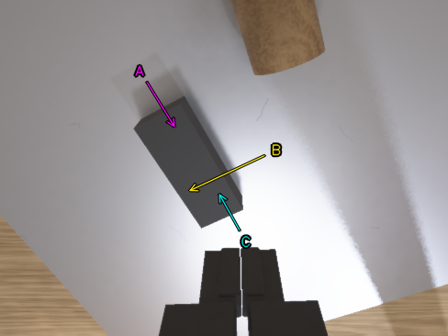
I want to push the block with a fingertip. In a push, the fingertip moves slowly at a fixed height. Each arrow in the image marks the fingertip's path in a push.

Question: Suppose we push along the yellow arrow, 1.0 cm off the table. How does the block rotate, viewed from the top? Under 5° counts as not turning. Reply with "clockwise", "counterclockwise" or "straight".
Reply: clockwise
